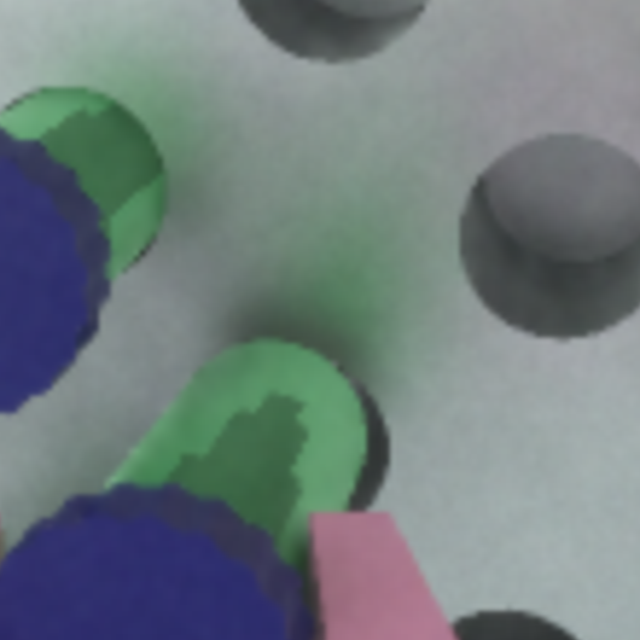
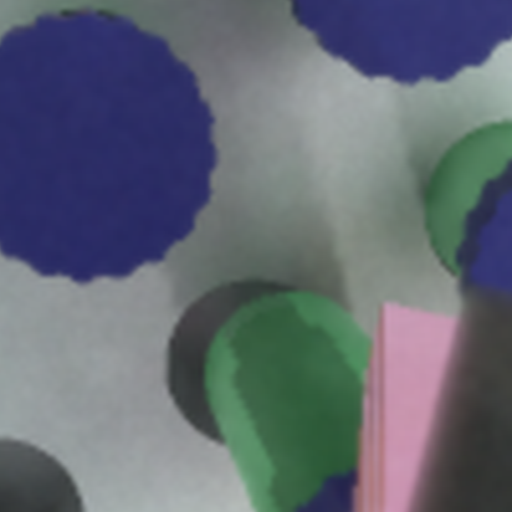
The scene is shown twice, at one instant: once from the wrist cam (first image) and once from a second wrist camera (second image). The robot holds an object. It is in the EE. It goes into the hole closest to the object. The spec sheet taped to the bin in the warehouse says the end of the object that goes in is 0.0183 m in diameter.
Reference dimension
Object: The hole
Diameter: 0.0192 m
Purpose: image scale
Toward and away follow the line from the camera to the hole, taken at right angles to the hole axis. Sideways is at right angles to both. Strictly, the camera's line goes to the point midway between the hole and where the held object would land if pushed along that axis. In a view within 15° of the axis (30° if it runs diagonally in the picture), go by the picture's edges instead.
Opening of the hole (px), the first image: (292, 448)
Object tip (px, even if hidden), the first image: (271, 433)
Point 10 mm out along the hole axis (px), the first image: (275, 481)
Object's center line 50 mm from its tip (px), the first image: (179, 592)
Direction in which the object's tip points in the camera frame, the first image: [0.18, -0.30, 0.94]
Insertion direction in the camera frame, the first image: [0.20, -0.36, 0.91]
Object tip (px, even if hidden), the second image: (288, 371)
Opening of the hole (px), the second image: (252, 365)
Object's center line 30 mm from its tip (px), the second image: (339, 459)
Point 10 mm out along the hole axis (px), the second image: (259, 387)
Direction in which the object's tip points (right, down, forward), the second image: [-0.21, -0.34, 0.92]
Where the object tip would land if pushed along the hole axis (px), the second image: (283, 359)
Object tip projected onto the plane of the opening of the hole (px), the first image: (280, 415)

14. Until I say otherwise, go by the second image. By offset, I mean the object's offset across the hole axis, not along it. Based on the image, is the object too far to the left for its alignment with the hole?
No

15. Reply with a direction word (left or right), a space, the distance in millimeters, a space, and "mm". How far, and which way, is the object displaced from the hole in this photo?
right 3.4 mm

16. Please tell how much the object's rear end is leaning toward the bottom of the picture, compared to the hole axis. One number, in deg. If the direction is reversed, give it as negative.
2

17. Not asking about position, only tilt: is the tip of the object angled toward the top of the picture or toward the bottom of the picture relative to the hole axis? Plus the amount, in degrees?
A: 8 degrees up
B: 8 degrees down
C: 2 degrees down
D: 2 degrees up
D

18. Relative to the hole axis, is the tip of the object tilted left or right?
Left

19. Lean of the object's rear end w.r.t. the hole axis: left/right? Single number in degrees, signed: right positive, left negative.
4
